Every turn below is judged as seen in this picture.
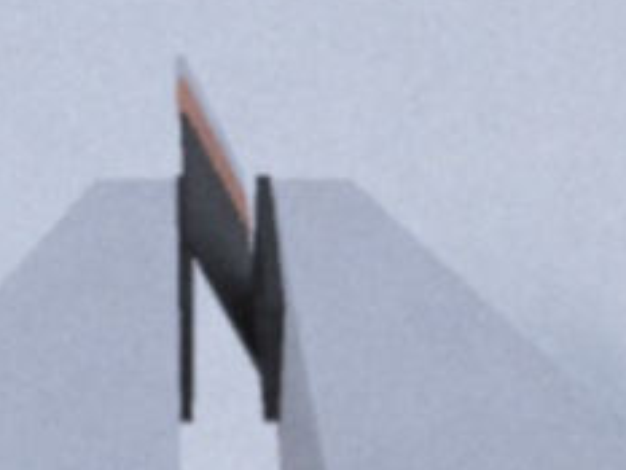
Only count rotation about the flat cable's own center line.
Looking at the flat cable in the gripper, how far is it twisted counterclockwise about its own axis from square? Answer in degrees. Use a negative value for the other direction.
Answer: 25
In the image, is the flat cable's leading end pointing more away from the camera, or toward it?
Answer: away
